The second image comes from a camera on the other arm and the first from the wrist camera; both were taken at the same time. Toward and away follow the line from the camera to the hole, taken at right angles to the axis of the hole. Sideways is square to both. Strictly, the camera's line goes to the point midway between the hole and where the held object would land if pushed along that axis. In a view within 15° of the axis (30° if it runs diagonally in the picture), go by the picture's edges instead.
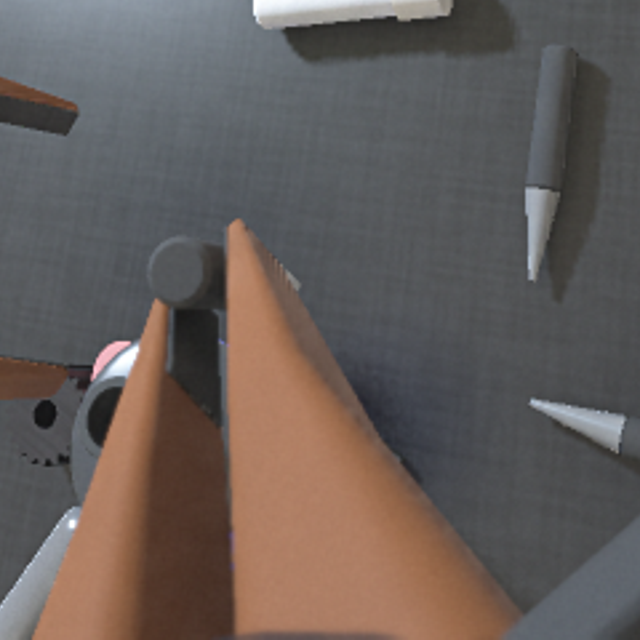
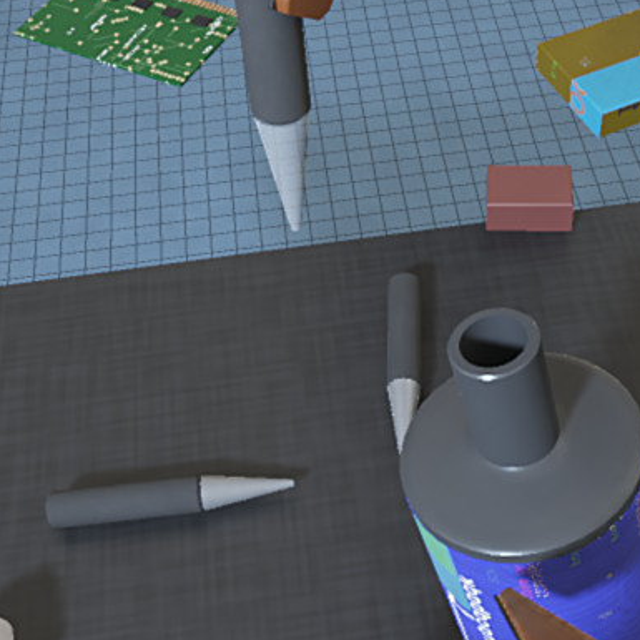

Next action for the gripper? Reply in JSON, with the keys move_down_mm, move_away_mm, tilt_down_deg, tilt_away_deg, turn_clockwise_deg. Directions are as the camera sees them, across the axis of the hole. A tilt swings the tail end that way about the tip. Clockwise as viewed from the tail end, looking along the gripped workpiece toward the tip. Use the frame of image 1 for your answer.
{"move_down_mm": 38.4, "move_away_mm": 23.2, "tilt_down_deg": -10, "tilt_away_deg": 6, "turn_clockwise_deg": 0}
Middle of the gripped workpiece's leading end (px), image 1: (295, 285)
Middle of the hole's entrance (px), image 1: (113, 417)
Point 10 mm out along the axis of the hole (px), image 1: (93, 409)
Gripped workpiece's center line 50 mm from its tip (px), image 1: (212, 275)
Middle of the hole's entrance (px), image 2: (493, 341)
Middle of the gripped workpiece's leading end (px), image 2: (296, 227)
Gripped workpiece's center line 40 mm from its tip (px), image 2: (271, 28)
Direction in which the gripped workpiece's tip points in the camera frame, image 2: [0.02, 0.70, 0.71]
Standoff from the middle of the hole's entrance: 6 mm
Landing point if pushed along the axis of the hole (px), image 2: (306, 252)
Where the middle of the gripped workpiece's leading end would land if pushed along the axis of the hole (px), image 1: (304, 293)
